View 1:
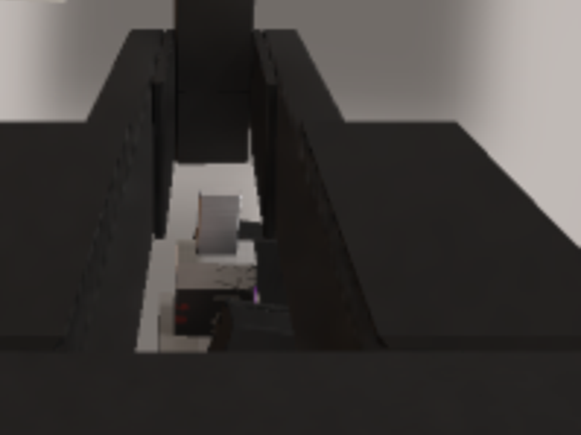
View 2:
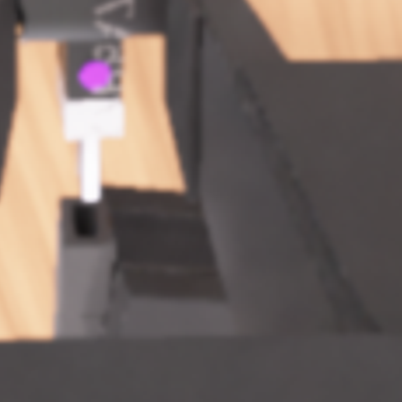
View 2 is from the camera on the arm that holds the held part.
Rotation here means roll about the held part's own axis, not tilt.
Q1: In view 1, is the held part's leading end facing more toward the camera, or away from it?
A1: Toward
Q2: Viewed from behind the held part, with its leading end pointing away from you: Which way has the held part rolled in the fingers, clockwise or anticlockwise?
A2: Anticlockwise
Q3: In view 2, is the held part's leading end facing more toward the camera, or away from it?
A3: Away
